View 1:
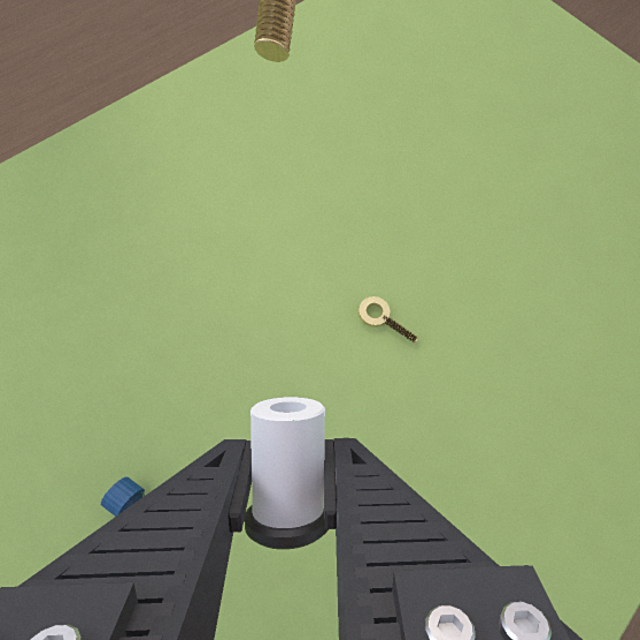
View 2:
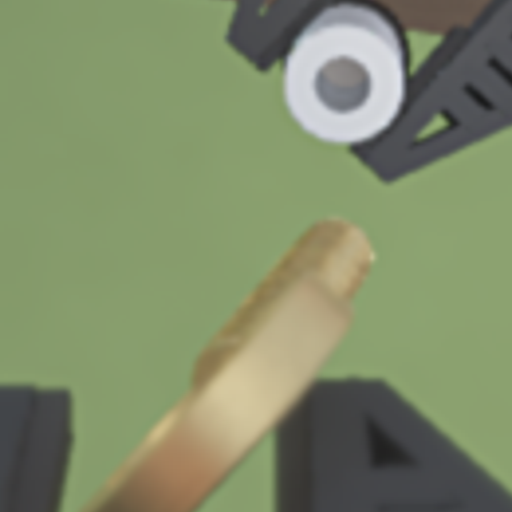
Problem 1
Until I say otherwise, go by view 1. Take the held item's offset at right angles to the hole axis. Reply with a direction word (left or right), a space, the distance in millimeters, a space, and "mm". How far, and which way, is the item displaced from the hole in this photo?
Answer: left 2.6 mm

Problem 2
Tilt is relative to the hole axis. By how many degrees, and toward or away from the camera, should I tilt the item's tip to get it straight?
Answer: 8 degrees, away from the camera.

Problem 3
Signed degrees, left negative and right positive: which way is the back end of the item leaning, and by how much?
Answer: +8°

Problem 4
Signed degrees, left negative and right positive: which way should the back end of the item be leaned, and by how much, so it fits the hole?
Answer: -8°

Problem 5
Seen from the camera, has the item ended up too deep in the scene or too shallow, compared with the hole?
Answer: Too deep

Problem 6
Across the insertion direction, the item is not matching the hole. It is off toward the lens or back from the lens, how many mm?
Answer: Back from the lens, 2.2 mm.

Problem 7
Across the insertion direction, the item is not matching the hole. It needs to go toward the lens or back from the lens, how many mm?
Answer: Toward the lens, 2.2 mm.
